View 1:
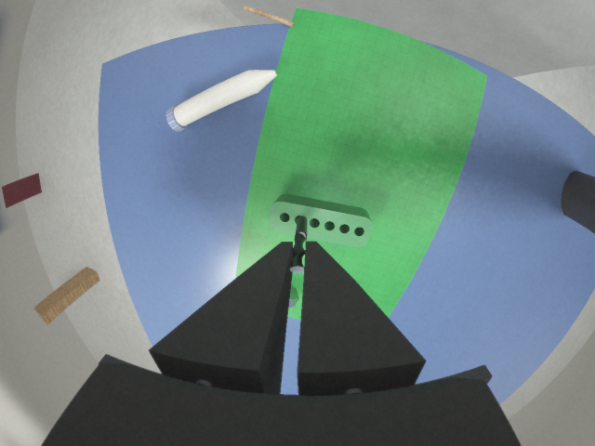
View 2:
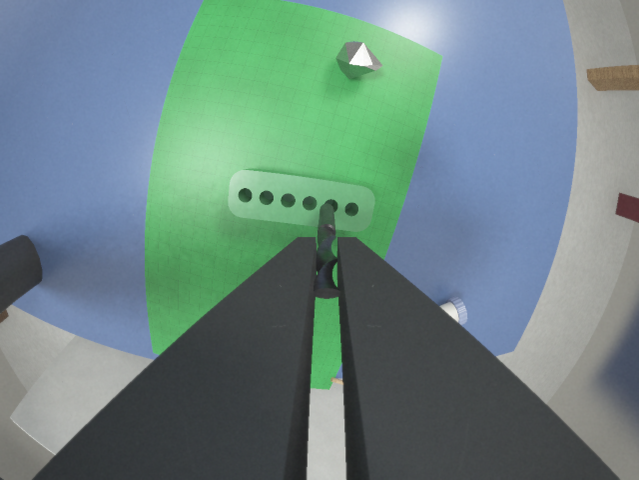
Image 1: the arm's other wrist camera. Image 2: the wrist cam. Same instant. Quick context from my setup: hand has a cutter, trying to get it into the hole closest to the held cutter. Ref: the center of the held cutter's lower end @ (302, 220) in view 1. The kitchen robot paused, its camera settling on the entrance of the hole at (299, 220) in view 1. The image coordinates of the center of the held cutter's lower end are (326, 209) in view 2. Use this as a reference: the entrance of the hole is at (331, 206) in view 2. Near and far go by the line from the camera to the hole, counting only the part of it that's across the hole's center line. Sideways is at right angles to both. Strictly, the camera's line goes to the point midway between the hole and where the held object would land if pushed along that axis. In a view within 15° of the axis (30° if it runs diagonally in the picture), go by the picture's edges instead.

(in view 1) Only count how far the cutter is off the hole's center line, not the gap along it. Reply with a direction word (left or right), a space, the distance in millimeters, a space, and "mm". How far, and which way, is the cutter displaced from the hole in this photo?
right 2.7 mm
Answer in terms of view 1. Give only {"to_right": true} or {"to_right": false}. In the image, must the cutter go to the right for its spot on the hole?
{"to_right": false}
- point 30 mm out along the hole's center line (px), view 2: (337, 215)
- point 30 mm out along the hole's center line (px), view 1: (294, 232)
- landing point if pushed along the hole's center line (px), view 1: (303, 218)
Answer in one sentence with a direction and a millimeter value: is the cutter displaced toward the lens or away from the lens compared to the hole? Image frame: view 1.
It is displaced 2.9 mm toward the lens.
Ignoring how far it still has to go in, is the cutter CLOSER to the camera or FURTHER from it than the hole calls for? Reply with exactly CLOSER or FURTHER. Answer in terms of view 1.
CLOSER
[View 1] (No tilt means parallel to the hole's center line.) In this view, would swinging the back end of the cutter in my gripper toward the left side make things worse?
No
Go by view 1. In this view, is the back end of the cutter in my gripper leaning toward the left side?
No
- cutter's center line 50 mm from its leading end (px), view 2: (326, 237)
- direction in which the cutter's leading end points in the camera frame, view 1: [0.03, -0.30, 0.95]
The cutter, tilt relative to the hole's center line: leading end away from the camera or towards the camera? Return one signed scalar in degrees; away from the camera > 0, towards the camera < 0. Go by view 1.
7
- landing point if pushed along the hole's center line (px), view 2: (326, 208)
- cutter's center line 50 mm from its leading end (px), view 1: (300, 238)
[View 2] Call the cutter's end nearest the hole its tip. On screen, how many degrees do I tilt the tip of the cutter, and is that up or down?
4°, down
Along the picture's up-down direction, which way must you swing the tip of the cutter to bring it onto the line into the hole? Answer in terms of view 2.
Downward
